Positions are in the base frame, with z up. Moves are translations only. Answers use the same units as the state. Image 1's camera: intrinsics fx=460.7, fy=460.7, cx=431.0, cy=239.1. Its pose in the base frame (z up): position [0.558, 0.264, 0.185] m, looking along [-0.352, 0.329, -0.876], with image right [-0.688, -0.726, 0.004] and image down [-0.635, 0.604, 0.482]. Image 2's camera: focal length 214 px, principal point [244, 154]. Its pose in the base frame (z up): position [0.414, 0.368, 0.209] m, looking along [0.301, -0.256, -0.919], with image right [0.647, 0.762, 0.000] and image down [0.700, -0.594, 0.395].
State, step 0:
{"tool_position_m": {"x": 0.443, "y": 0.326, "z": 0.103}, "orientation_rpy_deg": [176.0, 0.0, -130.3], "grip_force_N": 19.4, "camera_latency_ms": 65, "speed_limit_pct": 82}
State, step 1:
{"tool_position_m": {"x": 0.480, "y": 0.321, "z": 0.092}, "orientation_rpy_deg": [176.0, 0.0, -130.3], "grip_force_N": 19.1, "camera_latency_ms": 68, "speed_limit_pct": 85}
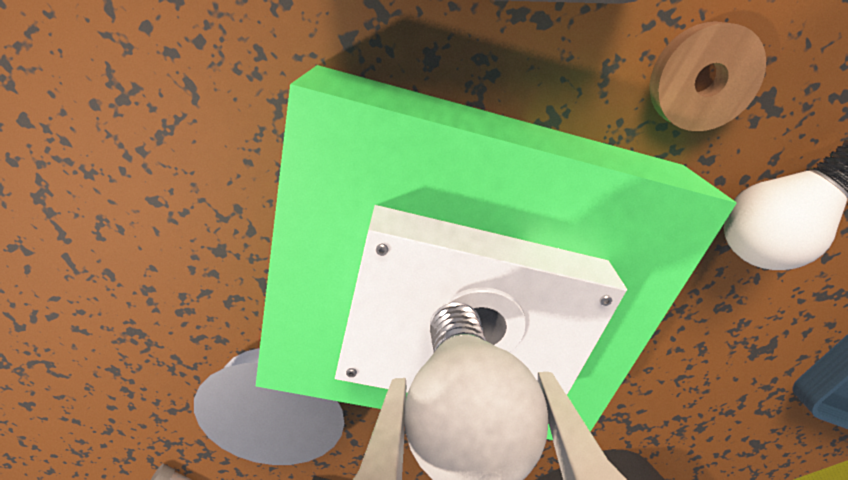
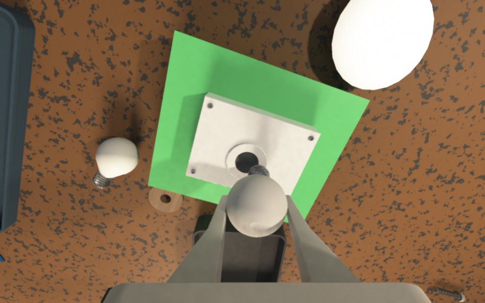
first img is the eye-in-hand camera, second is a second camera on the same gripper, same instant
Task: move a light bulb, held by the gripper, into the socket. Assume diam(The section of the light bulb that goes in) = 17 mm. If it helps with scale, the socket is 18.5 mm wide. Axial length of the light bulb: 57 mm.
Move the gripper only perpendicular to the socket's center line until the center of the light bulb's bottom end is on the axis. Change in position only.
{"x": -0.012, "y": -0.002, "z": 0.000}
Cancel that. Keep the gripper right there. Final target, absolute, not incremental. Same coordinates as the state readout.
{"x": 0.480, "y": 0.321, "z": 0.092}
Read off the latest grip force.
19.1 N
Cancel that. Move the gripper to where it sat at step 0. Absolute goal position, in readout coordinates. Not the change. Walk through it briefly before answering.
Now at {"x": 0.480, "y": 0.321, "z": 0.092}
Move by {"x": -0.037, "y": 0.005, "z": 0.011}
x: 0.480 - 0.037 = 0.443
y: 0.321 + 0.005 = 0.326
z: 0.092 + 0.011 = 0.103
So: {"x": 0.443, "y": 0.326, "z": 0.103}
